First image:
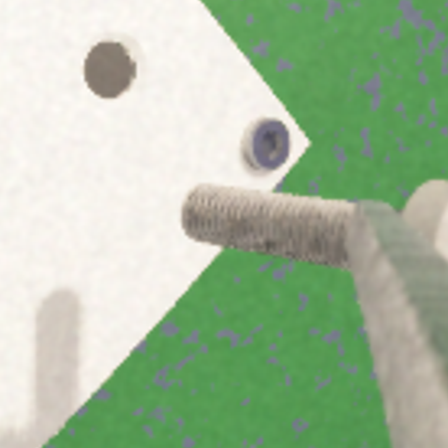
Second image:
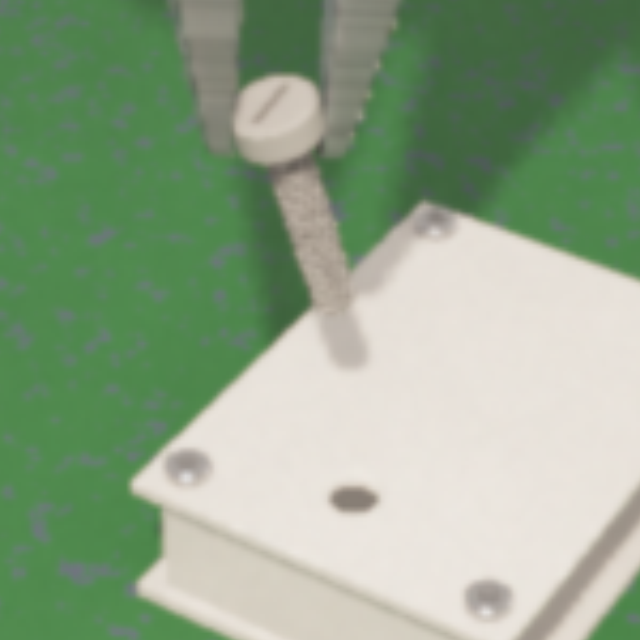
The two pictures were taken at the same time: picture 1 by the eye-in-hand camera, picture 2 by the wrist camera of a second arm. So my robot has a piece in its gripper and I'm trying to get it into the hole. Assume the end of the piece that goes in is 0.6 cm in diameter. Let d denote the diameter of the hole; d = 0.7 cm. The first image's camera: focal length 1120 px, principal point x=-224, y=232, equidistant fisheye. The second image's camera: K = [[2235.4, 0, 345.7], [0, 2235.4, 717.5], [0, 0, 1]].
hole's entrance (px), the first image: x=113, y=70
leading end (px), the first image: x=199, y=212
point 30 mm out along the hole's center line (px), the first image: x=250, y=75
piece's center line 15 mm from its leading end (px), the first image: x=313, y=230
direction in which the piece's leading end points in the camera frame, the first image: [-0.40, -0.12, 0.91]
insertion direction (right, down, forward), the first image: [-0.14, -0.15, 0.98]
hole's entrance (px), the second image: x=353, y=492
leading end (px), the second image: x=336, y=301
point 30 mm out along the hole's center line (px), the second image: x=359, y=313
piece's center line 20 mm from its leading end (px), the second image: x=297, y=183
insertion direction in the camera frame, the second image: [-0.02, 0.67, 0.74]
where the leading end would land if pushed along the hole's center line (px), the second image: x=333, y=427
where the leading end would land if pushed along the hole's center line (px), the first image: x=109, y=188
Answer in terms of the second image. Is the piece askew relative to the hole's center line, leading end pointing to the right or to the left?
right
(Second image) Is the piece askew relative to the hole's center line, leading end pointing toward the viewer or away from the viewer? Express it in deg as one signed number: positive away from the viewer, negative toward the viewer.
5
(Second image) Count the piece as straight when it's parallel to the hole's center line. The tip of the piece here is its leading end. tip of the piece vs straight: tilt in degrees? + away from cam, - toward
+5°
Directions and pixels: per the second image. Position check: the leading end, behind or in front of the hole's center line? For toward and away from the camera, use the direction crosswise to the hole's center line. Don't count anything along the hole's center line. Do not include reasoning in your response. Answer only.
behind
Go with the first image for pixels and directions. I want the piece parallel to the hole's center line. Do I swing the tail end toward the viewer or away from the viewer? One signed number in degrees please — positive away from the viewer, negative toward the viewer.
-15
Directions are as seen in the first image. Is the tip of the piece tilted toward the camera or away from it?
toward
